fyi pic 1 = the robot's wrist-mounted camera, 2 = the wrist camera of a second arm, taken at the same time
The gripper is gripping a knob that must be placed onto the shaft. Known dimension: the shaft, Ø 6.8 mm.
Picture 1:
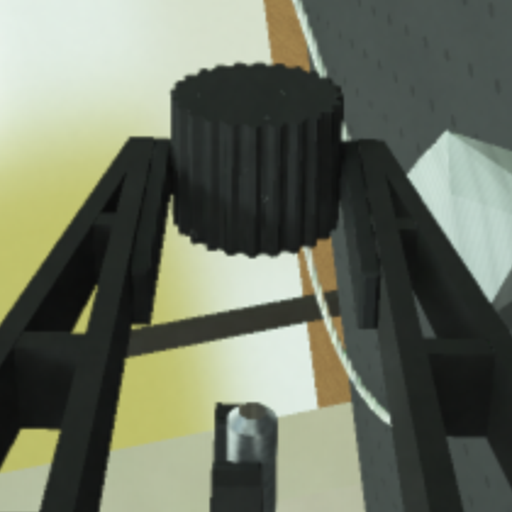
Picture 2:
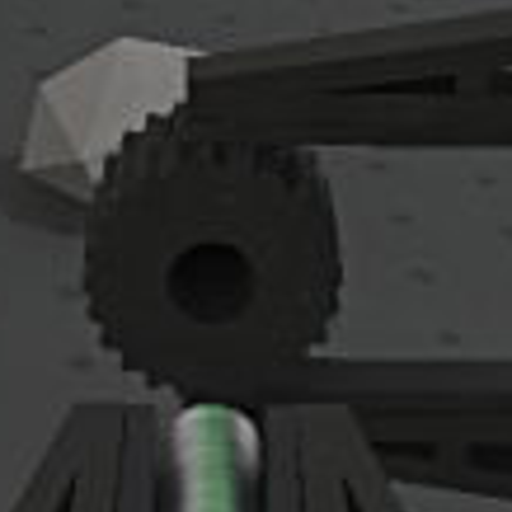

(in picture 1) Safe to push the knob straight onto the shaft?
Yes. It's lined up and straight, so guide it straight on.
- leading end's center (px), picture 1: (255, 216)
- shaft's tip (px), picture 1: (252, 410)
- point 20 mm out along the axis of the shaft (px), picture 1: (254, 282)
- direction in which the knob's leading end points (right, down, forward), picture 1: [0.00, 0.93, 0.38]
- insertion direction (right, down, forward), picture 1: [0.00, 0.93, 0.38]
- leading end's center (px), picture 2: (212, 283)
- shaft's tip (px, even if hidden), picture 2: (210, 442)
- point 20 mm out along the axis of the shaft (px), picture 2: (211, 329)
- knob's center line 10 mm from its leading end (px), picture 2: (212, 239)
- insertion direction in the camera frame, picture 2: [0.00, 0.36, -0.93]
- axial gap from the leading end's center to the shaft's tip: 29.6 mm
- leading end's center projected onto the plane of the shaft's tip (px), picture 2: (210, 442)
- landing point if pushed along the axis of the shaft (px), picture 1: (253, 410)
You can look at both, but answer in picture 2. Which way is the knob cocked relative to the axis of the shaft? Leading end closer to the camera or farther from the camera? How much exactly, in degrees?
0.0 degrees
